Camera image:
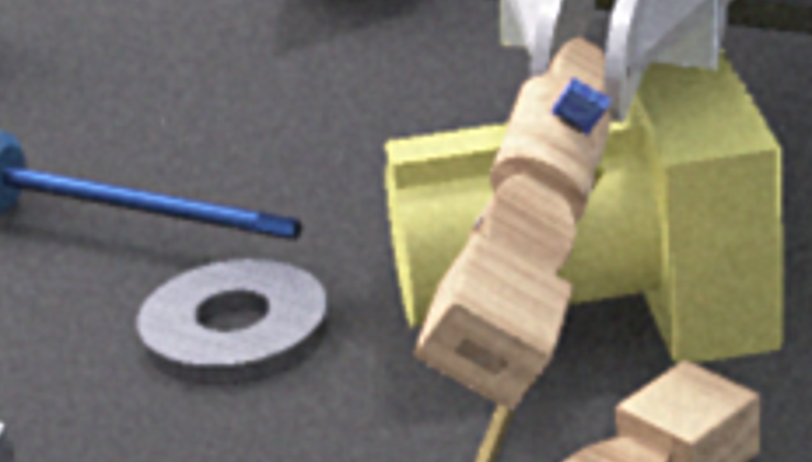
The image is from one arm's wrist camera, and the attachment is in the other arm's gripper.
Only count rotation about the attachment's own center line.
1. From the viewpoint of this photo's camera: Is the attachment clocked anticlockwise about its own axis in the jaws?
no

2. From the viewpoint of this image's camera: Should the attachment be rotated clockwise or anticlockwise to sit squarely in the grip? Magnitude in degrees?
anticlockwise, 28°

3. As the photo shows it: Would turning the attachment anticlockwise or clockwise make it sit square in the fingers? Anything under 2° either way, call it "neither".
anticlockwise

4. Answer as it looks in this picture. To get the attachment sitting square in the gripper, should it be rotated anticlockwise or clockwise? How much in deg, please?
anticlockwise, 28°
